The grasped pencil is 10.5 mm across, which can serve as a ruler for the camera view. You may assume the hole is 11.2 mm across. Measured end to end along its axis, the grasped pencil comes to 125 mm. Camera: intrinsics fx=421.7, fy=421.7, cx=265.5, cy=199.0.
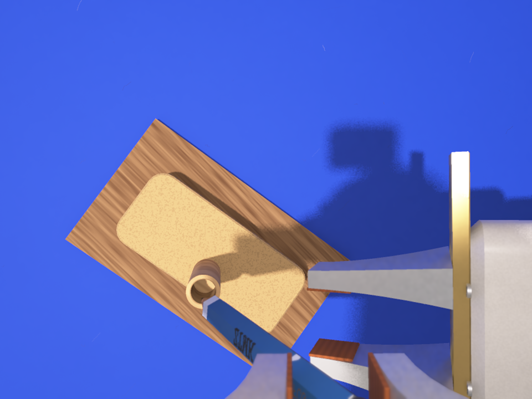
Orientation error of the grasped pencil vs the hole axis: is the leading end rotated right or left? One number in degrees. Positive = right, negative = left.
-17.1
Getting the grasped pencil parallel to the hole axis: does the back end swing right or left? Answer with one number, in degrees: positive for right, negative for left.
-17.1
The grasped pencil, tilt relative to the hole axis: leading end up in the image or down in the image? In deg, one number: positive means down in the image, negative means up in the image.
1.1
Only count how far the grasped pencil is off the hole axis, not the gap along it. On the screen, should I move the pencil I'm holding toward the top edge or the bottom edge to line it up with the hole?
top
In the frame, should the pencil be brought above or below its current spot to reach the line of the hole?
Above
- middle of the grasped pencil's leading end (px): (202, 299)
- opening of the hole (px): (203, 291)
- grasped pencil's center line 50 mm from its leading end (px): (241, 331)
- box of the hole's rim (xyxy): [190, 279, 215, 304]
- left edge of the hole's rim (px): (190, 292)
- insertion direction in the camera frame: [-0.11, -0.02, 0.99]
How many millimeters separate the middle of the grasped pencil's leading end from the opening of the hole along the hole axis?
Unclear when looking along the axis: probably 0 to 7 mm. A look from the side would settle it.
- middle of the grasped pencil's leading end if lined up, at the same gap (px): (202, 293)
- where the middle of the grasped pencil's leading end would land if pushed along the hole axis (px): (202, 297)
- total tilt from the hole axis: 17.1°
